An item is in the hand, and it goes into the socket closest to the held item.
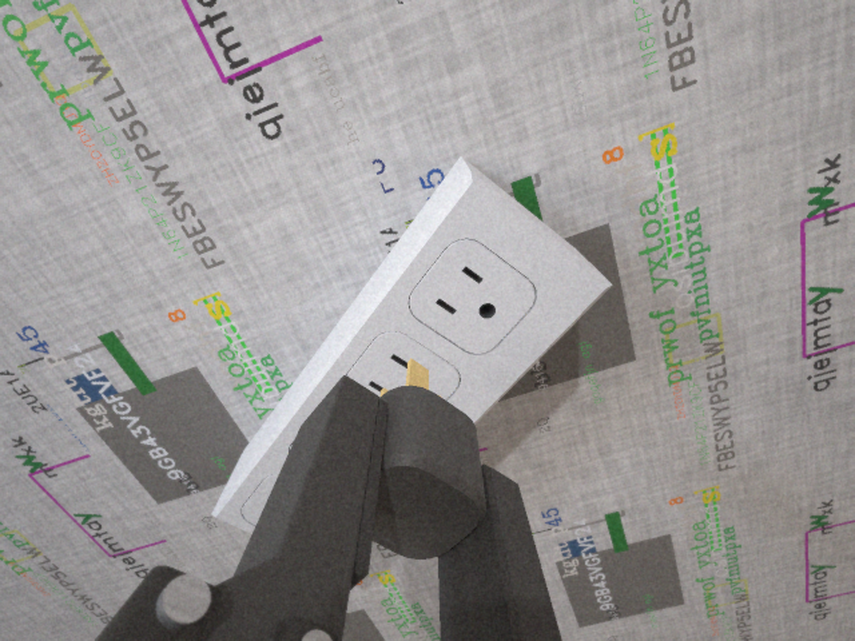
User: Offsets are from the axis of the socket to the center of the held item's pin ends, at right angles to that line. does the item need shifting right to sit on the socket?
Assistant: no
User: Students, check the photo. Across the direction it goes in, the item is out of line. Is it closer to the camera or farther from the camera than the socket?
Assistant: Closer
